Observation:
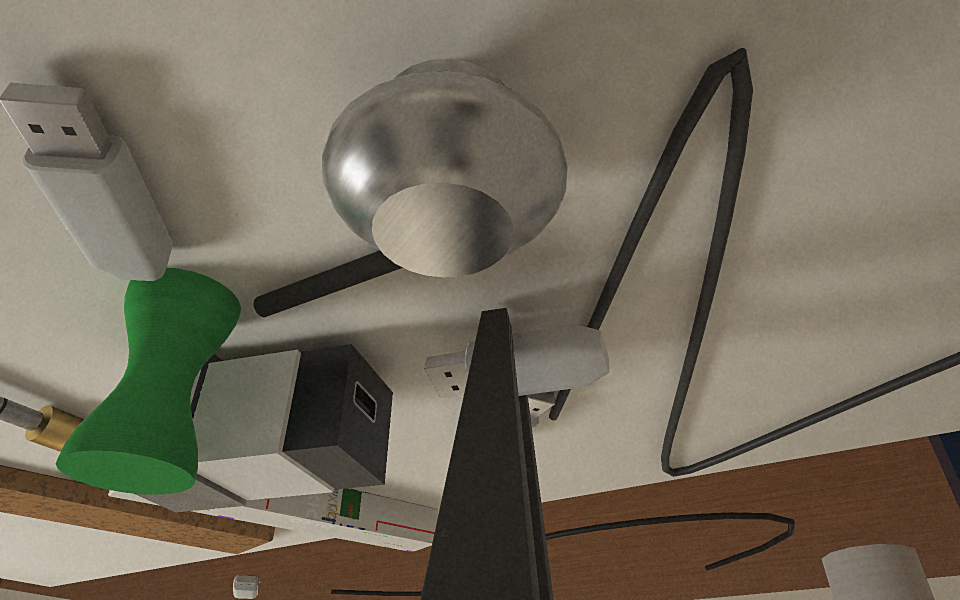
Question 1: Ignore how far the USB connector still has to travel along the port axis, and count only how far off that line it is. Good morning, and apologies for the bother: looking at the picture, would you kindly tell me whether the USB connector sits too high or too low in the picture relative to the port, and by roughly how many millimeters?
Too high, by 4.1 mm
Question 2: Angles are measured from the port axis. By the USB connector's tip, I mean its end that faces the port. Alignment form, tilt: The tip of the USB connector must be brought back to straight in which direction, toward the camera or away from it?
The tip must be brought back 4.7° toward the camera.
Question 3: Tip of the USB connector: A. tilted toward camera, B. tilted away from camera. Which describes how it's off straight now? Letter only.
B
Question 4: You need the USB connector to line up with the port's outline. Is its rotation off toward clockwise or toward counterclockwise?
It's off toward clockwise.
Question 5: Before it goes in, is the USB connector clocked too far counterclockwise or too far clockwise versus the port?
clockwise
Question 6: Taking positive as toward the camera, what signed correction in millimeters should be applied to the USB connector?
+2.2 mm
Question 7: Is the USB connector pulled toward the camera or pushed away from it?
pushed
